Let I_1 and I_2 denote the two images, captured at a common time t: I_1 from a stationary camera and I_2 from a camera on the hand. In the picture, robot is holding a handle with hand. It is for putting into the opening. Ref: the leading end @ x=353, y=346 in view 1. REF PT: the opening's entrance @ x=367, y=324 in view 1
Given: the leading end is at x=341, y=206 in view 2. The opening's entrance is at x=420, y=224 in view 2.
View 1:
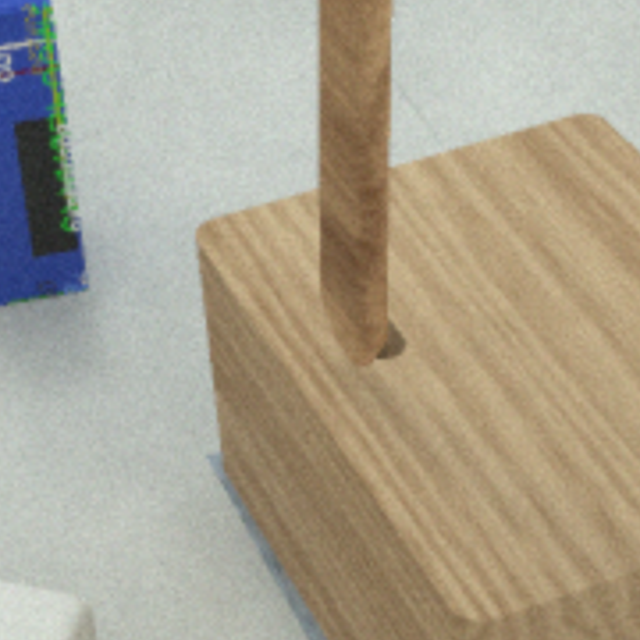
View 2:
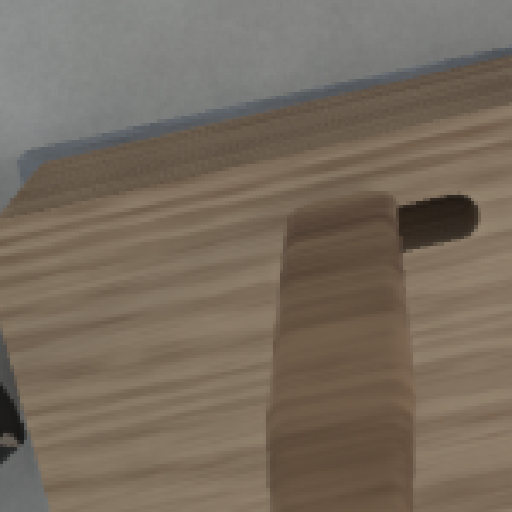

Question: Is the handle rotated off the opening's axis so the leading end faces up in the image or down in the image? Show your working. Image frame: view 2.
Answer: Leading end at x=341, y=206
50 mm back along its center line: x=341, y=362
If it were straight, that would be at x=338, y=327
The difference has a component of 35.0 px down in the image
At about 11.21 px/mm, that's 35.0 / 11.21 = 3.1 mm
Its back end leans asin(3.1 / 50) = 4° that way, so its leading end points up in the image
=> up
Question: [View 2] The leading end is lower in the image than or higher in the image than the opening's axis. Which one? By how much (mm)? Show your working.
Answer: Leading end at x=341, y=206, opening at x=420, y=224
Gap along the axis ≈ 4.0 mm
Pushed straight in, it lands at x=341, y=198
Its miss has a component of 25.9 px up in the image
Scale that way ≈ 8.65 px/mm
Offset = 25.9 / 8.65 = 3.0 mm
=> 3.0 mm higher
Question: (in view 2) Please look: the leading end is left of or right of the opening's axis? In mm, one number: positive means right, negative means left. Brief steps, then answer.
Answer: Leading end at x=341, y=206, opening at x=420, y=224
Gap along the axis ≈ 4.0 mm
Pushed straight in, it lands at x=341, y=198
Its miss has a component of 78.6 px left
Scale that way ≈ 8.84 px/mm
Offset = 78.6 / 8.84 = 8.9 mm
=> -8.9
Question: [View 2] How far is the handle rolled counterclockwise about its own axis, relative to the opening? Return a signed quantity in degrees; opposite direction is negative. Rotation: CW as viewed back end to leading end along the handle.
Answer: -1
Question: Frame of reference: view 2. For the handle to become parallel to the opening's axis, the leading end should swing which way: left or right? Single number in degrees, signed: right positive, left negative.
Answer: 0
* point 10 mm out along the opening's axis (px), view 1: x=362, y=251
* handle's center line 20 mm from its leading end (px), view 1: x=353, y=189
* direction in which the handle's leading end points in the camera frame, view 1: [0.02, 0.79, 0.62]
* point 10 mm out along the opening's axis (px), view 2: x=423, y=245
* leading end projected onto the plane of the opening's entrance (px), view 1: x=355, y=375
